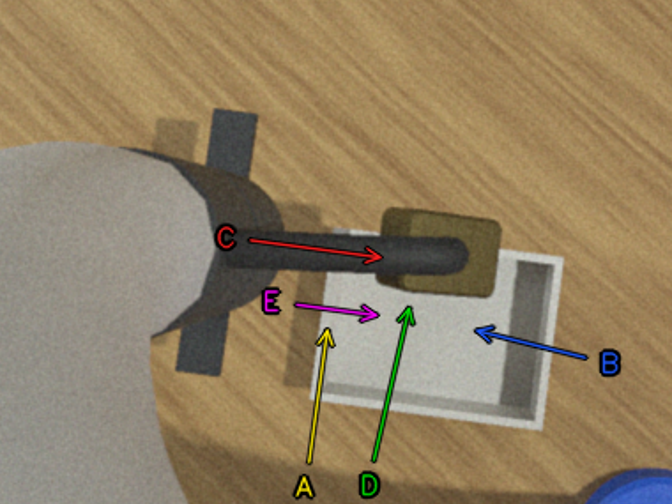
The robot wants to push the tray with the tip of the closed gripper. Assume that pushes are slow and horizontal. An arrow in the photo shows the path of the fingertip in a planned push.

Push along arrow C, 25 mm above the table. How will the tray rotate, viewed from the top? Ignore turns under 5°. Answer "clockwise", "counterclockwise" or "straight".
clockwise
